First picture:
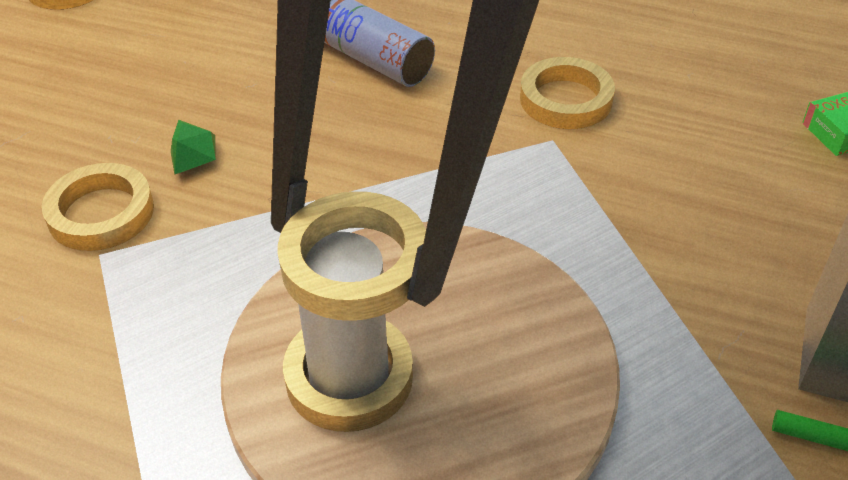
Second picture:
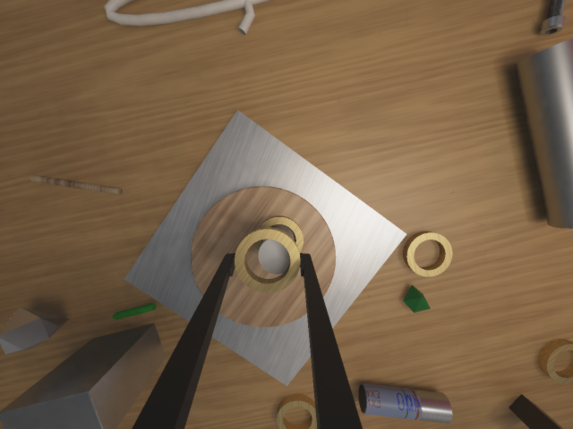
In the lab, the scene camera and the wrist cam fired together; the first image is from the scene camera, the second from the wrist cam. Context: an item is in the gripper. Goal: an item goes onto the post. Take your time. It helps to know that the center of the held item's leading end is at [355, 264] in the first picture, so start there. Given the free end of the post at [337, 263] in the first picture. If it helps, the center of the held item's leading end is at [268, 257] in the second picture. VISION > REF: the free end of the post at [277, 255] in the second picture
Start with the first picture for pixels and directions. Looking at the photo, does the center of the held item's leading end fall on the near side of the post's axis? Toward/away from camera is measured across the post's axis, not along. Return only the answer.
yes
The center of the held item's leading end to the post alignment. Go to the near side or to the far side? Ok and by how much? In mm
3.0 mm to the far side
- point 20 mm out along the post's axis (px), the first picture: [331, 205]
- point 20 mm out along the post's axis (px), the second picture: [275, 266]
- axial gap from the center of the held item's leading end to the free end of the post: 2.3 mm
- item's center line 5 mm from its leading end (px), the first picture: [353, 250]
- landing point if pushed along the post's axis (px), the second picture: [268, 256]
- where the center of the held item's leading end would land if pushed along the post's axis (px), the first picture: [355, 270]
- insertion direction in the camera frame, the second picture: [0.00, -0.11, 0.99]
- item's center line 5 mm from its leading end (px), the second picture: [267, 260]
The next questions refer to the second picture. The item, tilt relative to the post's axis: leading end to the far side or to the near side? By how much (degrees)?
1° to the far side
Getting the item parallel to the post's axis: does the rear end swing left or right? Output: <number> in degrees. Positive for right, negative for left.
-1
